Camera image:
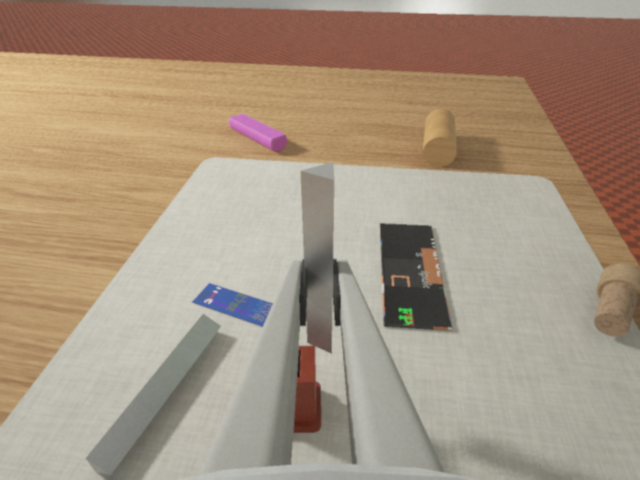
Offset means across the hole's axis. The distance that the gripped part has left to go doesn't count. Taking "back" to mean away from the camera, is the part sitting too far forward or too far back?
too far back

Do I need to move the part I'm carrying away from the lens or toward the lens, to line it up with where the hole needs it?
I need to move it toward the lens.

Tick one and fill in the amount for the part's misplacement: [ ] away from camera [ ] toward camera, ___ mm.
Away from camera, 7.2 mm

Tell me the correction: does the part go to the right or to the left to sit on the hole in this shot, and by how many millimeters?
To the left, 12.3 millimeters

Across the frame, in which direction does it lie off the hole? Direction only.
right

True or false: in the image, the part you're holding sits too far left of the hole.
False
